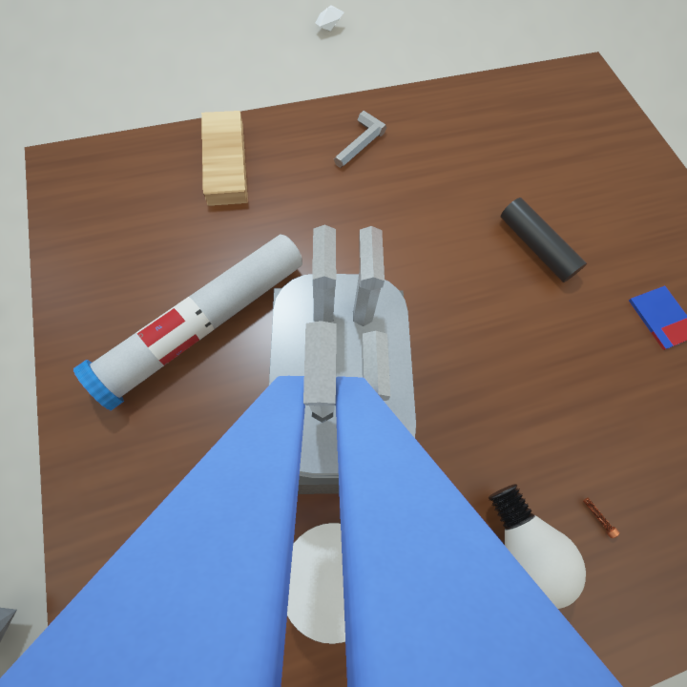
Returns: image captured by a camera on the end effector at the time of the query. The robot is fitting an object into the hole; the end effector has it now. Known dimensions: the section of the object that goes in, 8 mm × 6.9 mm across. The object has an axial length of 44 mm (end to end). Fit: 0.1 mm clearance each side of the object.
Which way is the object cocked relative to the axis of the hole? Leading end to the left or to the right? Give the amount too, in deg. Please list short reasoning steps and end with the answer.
Leading end at (322, 404)
30 mm back along its center line: (320, 392)
If it were straight, that would be at (323, 374)
The difference has a component of 2.3 px to the left
At about 4.1 px/mm, that's 2.3 / 4.1 = 0.6 mm
Its top leans asin(0.6 / 30) = 1° that way, so its leading end points to the right
So: 1 degree right
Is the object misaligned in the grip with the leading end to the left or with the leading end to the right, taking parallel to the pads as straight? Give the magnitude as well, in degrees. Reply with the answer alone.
1 degree right
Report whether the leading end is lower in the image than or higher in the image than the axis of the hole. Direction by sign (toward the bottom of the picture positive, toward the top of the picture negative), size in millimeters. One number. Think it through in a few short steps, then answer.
Leading end at (322, 404), hole at (322, 410)
Gap along the axis ≈ 10.1 mm
Pushed straight in, it lands at (322, 412)
Its miss has a component of 2.1 px toward the bottom of the picture
Scale that way ≈ 2.99 px/mm
Offset = 2.1 / 2.99 = 0.7 mm
So: 0.7
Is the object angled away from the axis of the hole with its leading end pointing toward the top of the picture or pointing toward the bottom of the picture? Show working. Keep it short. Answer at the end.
Leading end at (322, 404)
30 mm back along its center line: (320, 392)
If it were straight, that would be at (323, 374)
The difference has a component of 17.2 px toward the bottom of the picture
At about 3.93 px/mm, that's 17.2 / 3.93 = 4.4 mm
Its top leans asin(4.4 / 30) = 8° that way, so its leading end points toward the top of the picture
So: up
